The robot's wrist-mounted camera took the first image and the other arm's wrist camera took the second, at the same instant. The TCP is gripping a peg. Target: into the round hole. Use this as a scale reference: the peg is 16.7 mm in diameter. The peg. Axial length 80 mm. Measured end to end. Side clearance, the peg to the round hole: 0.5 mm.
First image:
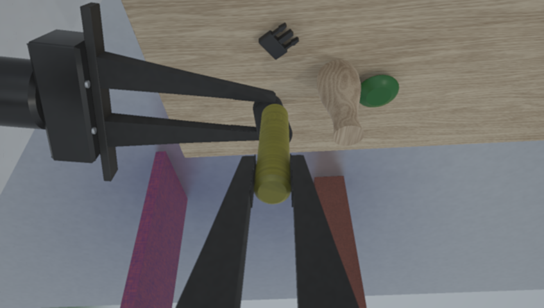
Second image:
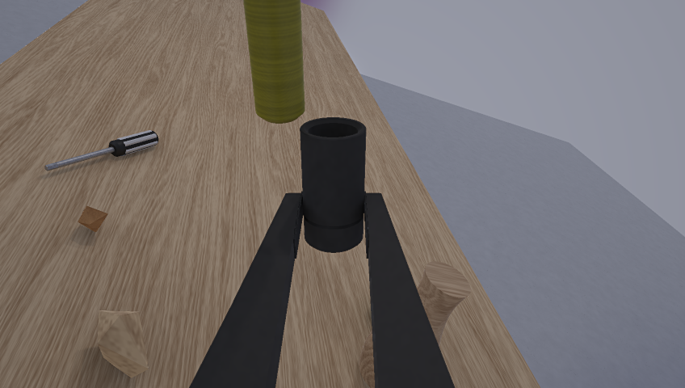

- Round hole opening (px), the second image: (333, 127)

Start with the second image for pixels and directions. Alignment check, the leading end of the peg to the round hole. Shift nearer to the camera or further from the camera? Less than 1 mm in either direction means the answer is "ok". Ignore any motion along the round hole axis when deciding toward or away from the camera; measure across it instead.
Further

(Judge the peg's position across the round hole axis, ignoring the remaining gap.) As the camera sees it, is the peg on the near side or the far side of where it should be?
the near side
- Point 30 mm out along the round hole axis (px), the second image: (332, 38)
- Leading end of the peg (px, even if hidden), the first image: (275, 114)
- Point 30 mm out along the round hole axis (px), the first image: (281, 159)
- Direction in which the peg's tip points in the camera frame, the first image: [0.02, -0.52, 0.85]

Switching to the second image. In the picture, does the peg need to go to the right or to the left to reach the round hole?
It needs to go to the right.

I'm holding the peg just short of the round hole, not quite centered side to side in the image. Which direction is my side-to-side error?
Leftward.

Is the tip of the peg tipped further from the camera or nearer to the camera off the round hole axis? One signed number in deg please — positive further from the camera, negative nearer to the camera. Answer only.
8
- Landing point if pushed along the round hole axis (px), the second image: (281, 129)
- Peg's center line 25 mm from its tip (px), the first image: (274, 133)
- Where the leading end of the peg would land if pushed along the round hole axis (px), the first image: (274, 111)
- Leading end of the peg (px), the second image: (280, 115)
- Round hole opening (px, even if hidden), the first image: (275, 135)
